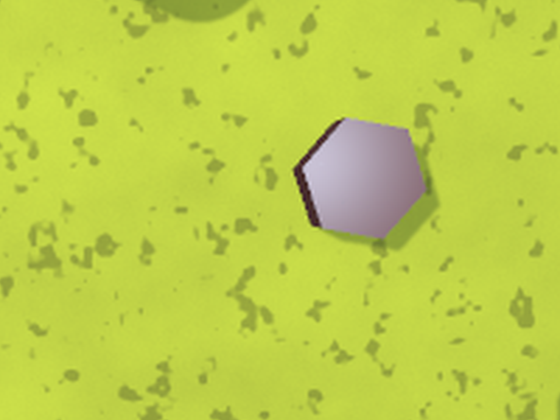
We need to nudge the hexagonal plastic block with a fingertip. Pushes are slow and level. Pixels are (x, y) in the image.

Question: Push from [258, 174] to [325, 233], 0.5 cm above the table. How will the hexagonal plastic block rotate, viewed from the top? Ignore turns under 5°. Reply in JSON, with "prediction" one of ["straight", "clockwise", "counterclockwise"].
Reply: {"prediction": "counterclockwise"}
